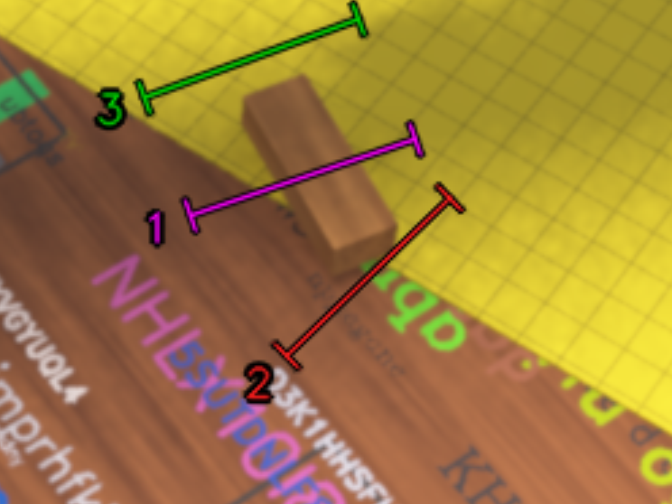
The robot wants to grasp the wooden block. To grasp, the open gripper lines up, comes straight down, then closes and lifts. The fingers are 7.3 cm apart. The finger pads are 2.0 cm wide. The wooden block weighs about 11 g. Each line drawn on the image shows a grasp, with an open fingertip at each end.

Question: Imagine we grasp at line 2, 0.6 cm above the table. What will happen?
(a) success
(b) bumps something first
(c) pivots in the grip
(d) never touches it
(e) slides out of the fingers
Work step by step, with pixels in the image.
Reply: Open fingertips: (286, 355) and (449, 198)
Way in: clear.
The fingers overlap it by 0.8 cm from their tips.
They meet a corner or a slope.
That's too steep for friction to hold.
Answer: e
